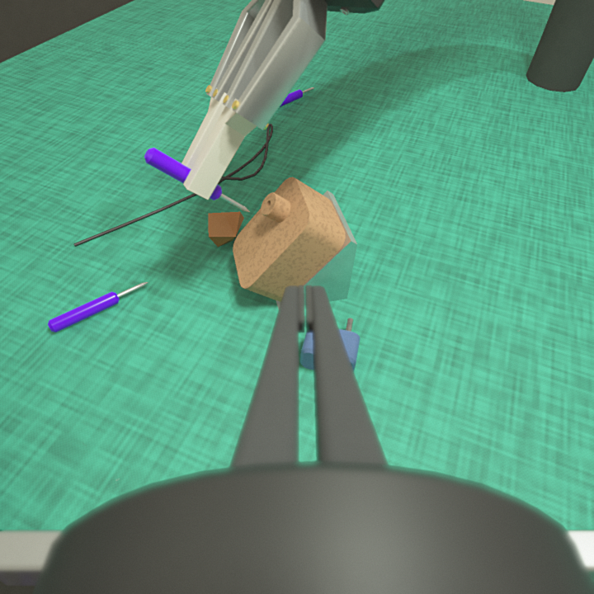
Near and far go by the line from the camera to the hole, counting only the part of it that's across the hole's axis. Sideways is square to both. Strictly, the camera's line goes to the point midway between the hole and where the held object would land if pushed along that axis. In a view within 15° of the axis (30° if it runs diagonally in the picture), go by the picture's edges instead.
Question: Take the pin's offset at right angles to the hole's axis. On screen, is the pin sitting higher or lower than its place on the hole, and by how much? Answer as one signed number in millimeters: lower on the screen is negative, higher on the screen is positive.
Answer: -10.4 mm
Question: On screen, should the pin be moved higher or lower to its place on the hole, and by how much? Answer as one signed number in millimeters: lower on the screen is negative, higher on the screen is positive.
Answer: +10.4 mm
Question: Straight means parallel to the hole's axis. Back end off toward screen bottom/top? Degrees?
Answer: Toward screen top, 2°
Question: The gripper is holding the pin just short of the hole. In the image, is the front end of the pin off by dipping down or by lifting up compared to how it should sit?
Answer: down
